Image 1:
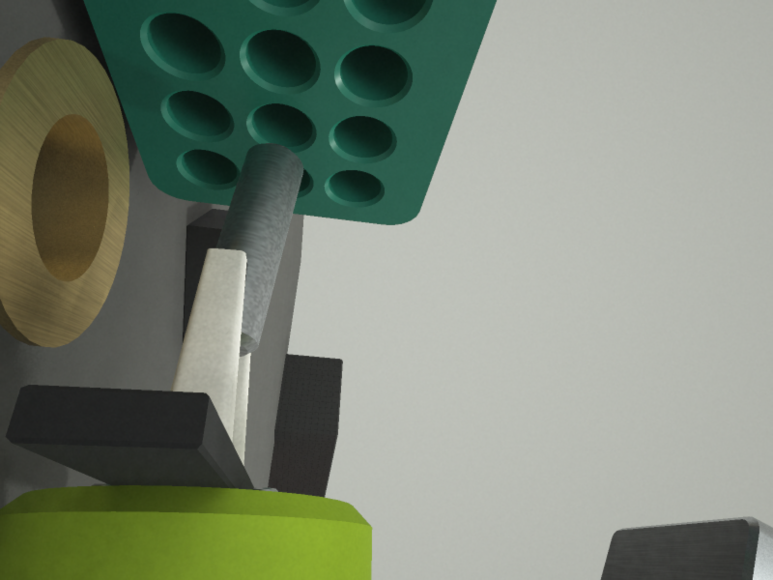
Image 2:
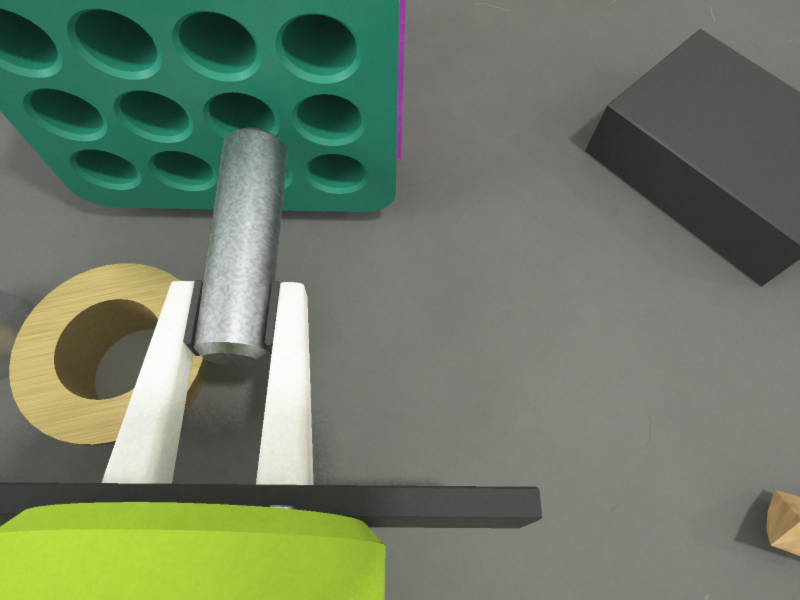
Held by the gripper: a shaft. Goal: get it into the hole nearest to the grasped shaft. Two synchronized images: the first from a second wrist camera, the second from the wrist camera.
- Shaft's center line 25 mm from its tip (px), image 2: (246, 228)
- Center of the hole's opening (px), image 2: (241, 119)
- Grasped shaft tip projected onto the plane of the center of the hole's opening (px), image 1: (279, 140)
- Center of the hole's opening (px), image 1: (281, 129)
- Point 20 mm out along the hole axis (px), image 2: (231, 182)
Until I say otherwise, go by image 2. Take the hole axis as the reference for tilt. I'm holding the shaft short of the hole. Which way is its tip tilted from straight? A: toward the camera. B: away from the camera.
A
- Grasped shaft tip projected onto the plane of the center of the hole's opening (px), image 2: (259, 122)
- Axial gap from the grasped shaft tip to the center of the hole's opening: 6.7 mm
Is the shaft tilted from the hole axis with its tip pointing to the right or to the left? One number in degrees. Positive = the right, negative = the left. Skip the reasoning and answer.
-1
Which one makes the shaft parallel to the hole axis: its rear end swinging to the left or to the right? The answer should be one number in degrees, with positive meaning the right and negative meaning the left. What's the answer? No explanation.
-1
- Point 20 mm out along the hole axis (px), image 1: (272, 186)
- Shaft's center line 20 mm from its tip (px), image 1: (260, 215)
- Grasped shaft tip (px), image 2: (256, 142)
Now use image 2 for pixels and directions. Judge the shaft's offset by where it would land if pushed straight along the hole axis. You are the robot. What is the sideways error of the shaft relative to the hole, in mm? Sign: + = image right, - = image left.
+4.6 mm
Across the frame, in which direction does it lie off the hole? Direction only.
right
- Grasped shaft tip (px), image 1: (276, 158)
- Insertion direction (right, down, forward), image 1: [0.04, -0.89, 0.45]
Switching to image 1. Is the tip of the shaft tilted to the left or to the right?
The tip is tilted to the right.
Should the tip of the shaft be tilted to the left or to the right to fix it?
The tip should be tilted to the left.
